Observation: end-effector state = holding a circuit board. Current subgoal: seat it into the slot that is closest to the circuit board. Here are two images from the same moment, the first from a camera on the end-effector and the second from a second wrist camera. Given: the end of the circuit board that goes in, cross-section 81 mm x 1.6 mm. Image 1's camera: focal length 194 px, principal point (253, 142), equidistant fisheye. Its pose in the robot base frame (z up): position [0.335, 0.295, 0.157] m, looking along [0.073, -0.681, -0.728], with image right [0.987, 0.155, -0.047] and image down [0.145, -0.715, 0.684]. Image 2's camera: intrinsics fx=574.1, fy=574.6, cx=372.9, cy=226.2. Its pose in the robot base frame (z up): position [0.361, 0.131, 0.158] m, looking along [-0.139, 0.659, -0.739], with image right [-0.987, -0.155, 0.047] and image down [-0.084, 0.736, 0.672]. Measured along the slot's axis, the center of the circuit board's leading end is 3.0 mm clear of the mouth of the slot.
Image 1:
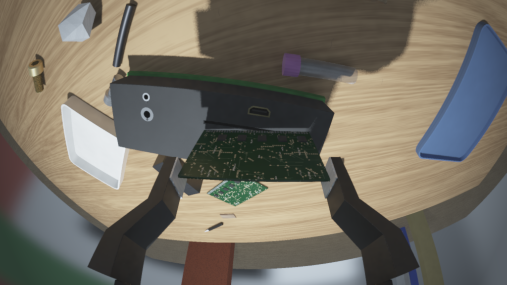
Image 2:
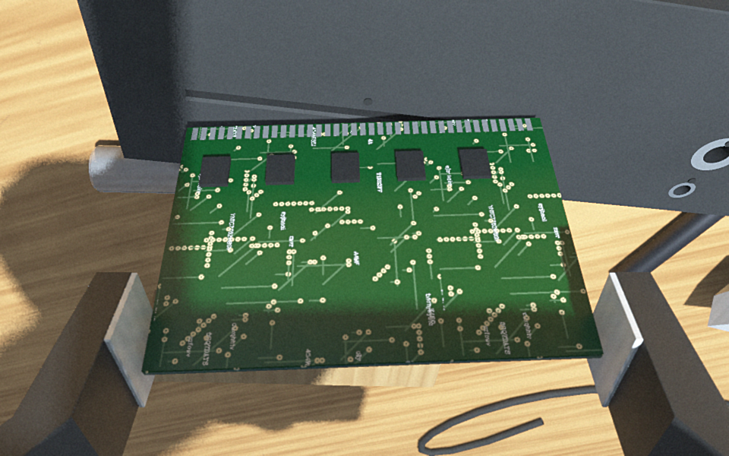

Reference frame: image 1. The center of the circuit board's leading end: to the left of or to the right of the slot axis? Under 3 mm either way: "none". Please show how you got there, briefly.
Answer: Leading end at (256, 131), slot at (255, 129)
Gap along the axis ≈ 3.0 mm
Pushed straight in, it lands at (256, 129)
Its miss has a component of 0.1 px to the right
Scale that way ≈ 1.3 px/mm
Offset = 0.1 / 1.3 = 0.1 mm
Final answer: none
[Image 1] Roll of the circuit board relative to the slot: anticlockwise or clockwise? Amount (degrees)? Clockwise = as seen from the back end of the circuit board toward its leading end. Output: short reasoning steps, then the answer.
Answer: Across its leading end, its midline runs from (206, 130) to (306, 132)
Matched to the slot, that would run from (206, 123) to (304, 139)
So it's rolled about 9° anticlockwise
Final answer: Anticlockwise, 9°
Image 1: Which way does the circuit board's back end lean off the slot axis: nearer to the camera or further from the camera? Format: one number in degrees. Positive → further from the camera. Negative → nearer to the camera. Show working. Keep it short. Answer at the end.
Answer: If it were straight, the circuit board would be seen about 26° from end-on
It's seen about 26° from end-on
Its back end leans 26 - 26 = 0°
Final answer: 0
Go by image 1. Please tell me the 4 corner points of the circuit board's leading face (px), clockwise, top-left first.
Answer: (206, 129), (306, 131), (306, 133), (206, 131)
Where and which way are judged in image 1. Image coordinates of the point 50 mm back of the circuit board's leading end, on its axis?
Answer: (253, 171)
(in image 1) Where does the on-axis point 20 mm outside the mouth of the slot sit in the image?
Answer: (256, 142)
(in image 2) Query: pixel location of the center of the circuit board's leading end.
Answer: (364, 124)
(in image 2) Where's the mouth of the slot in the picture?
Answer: (365, 115)
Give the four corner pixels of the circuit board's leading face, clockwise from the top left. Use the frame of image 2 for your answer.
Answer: (195, 126), (531, 117), (530, 122), (197, 131)
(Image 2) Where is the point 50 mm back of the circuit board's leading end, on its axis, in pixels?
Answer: (373, 325)
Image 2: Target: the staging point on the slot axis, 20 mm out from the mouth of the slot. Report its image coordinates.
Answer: (365, 182)
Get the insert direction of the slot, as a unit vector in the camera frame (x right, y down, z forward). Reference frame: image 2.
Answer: [-0.01, -0.83, 0.56]
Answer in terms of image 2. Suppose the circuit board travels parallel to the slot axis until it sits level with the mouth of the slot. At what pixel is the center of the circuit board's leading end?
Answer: (364, 114)
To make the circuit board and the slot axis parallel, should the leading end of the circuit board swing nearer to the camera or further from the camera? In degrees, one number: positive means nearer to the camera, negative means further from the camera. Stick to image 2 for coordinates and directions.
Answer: 0
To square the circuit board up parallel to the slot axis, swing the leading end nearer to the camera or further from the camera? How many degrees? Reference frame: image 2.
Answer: 0°
